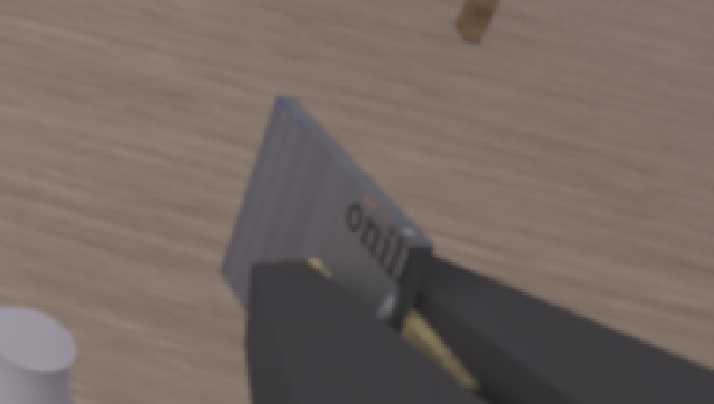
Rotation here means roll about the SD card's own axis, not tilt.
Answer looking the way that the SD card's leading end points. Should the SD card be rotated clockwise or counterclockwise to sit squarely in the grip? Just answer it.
counterclockwise
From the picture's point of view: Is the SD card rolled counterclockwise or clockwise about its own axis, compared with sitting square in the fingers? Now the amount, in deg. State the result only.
clockwise, 12.2 degrees
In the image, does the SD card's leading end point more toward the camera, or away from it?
away
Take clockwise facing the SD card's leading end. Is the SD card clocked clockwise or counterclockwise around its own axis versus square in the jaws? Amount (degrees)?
counterclockwise, 12.2 degrees
